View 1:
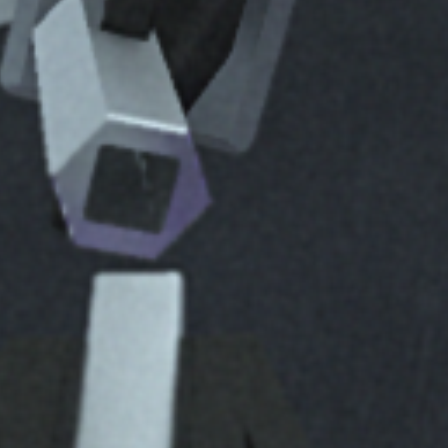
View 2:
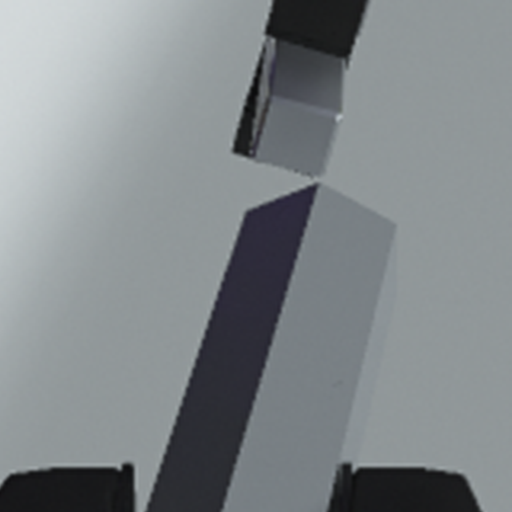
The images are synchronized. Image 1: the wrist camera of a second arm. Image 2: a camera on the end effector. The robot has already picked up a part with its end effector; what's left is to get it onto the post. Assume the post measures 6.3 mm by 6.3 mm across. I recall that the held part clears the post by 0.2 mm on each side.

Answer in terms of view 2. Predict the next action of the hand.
Swing the part's tail end 7 degrees right and 6 degrees toward the camera, pivoting on its leading end. Turn it 15 degrees clockwise, as seen from its tail end. Move the part 0.003 m left and 0.002 m toward the camera. Then push it straight on.

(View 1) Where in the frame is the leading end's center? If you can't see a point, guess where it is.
[131, 189]

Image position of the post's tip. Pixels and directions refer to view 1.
[139, 308]

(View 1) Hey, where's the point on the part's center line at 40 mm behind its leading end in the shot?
[99, 52]

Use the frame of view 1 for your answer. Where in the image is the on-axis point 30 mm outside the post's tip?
[152, 140]

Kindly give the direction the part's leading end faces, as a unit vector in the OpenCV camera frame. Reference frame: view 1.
[0.13, 0.28, -0.95]

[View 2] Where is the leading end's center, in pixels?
[322, 249]

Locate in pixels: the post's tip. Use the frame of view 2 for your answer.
[295, 139]

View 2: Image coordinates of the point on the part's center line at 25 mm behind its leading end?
[258, 475]

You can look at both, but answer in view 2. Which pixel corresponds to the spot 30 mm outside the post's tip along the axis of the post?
[271, 352]

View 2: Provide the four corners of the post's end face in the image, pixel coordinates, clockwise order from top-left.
[270, 102], [337, 119], [319, 175], [254, 159]

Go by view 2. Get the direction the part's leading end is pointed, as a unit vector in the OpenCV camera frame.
[0.15, -0.59, 0.79]

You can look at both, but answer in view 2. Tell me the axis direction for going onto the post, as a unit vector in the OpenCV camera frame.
[0.02, -0.52, 0.86]

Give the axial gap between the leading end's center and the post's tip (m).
0.014 m

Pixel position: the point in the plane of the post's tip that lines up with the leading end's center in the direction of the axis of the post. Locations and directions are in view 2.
[330, 159]

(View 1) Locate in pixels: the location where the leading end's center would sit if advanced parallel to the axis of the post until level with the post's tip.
[123, 270]

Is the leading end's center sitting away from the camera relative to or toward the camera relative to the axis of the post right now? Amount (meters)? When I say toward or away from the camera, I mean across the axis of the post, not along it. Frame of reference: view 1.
Toward, 0.003 m

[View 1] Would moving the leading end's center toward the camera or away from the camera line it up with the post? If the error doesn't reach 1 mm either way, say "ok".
Away
